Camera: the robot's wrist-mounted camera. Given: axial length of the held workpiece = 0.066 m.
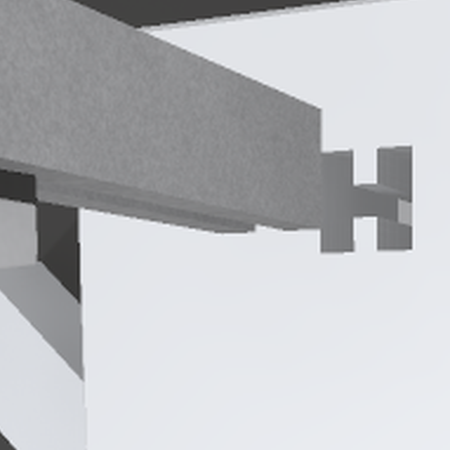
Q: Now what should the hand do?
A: It's lined up and straight, so push it straight in.
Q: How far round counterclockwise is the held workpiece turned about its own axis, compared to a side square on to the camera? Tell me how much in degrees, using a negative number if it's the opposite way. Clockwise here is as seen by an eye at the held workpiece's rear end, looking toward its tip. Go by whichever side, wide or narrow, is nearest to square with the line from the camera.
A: 17.4
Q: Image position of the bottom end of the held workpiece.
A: (271, 173)
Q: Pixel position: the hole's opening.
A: (365, 200)
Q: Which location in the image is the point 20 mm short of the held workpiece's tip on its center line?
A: (174, 144)
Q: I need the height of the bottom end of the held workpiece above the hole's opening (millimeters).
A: 27 mm
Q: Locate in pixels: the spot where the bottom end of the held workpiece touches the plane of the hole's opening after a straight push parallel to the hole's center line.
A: (365, 201)
